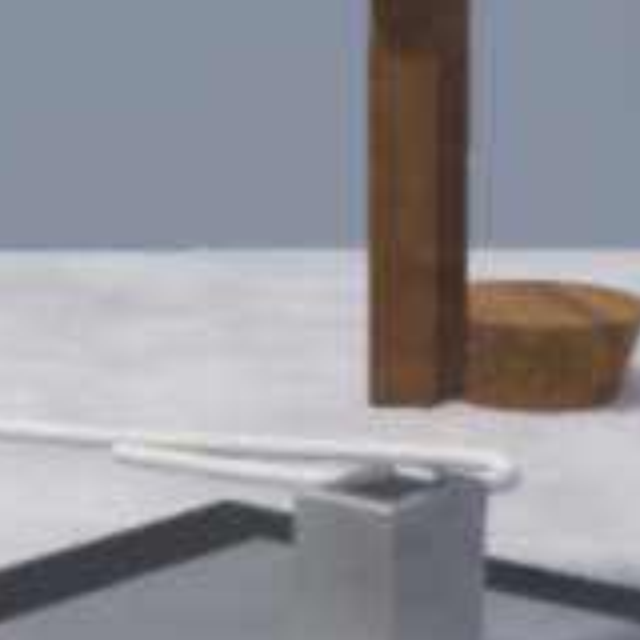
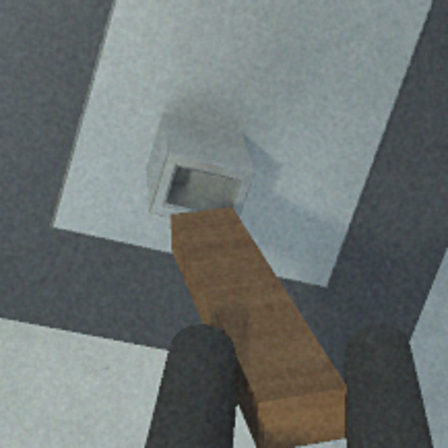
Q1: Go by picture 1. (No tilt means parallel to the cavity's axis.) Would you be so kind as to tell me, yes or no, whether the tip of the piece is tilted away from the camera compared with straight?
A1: No
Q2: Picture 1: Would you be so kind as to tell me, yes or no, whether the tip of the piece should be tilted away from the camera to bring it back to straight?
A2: Yes
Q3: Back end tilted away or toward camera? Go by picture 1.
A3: away
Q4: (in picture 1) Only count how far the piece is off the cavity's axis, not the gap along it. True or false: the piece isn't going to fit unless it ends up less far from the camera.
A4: False
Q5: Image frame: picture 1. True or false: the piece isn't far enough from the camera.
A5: True
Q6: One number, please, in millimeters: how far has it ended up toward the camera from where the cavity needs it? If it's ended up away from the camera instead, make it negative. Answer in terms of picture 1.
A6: +2 mm
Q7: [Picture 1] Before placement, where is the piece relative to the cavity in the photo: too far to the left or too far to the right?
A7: It's too far to the right.
